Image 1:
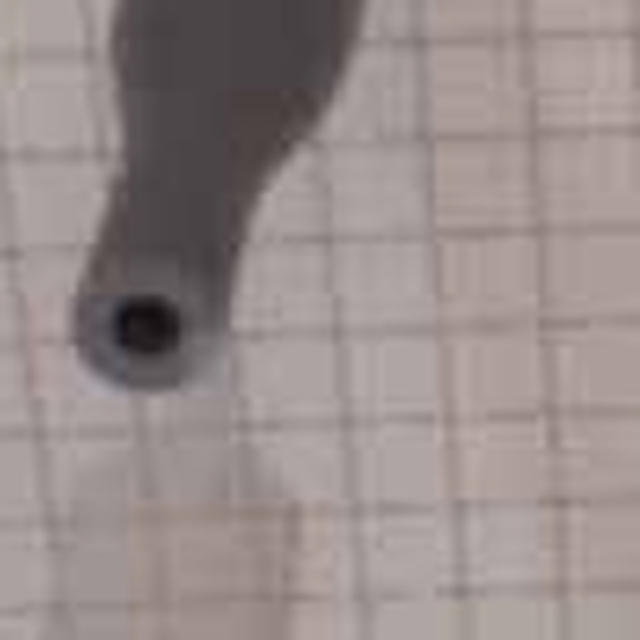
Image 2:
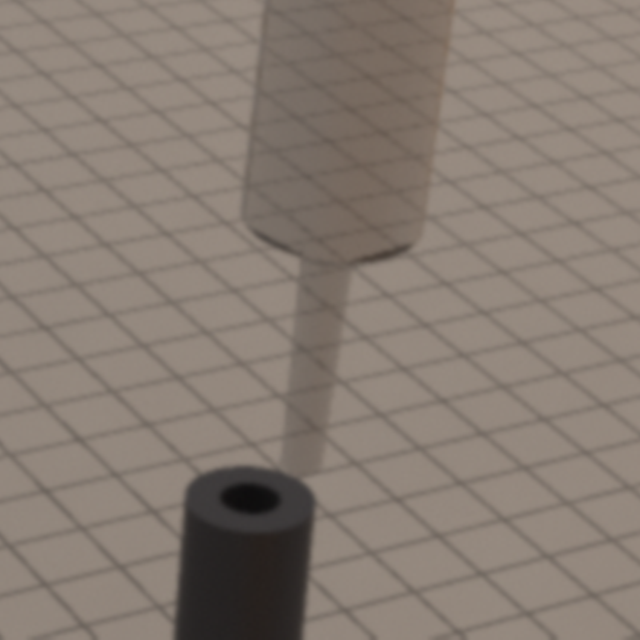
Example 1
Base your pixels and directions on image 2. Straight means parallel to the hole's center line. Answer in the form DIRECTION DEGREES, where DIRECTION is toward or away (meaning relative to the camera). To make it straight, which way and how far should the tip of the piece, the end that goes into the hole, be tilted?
toward 3

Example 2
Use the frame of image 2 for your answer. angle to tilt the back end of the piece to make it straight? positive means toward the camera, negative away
-3°

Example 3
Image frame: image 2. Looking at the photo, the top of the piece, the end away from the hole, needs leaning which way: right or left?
left

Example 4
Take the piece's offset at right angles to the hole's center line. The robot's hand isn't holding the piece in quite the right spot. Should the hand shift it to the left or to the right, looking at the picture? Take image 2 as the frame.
It should shift it to the left.

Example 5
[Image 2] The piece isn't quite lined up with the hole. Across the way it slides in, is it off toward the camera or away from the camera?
toward
